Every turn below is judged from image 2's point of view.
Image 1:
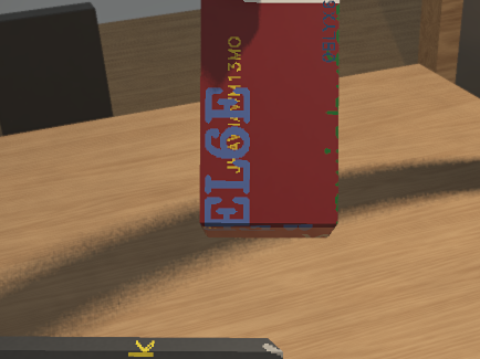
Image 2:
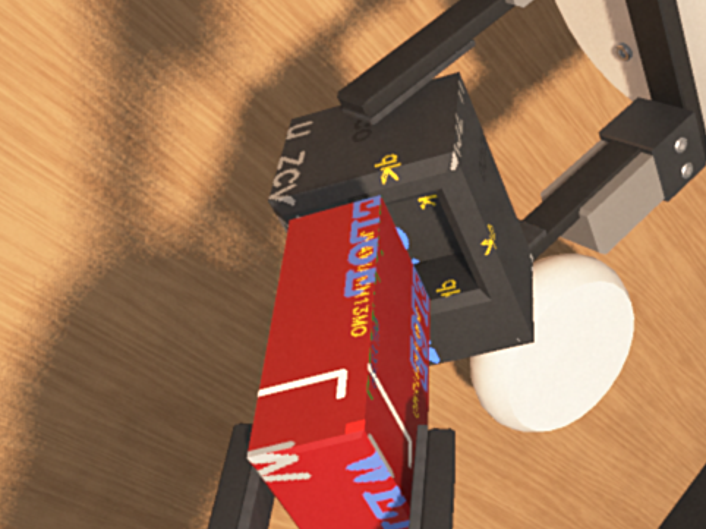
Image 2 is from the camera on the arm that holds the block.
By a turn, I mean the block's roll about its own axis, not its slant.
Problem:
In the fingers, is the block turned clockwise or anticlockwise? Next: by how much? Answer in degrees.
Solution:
18° anticlockwise
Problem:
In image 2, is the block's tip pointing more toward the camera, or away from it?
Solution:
away
